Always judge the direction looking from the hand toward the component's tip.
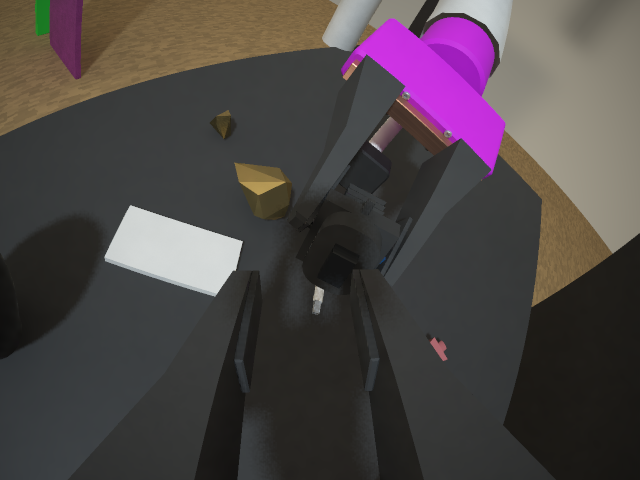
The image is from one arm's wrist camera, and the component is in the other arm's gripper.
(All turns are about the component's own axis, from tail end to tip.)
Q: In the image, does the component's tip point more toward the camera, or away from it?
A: toward

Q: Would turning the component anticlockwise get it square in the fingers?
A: yes
